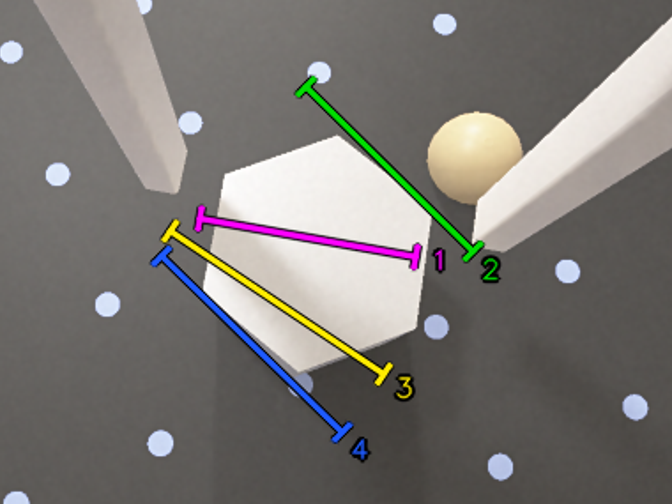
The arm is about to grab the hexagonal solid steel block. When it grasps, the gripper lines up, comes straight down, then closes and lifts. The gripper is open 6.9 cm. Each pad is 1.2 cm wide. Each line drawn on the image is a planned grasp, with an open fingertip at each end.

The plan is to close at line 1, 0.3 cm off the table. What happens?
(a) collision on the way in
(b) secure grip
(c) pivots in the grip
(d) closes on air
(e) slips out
b
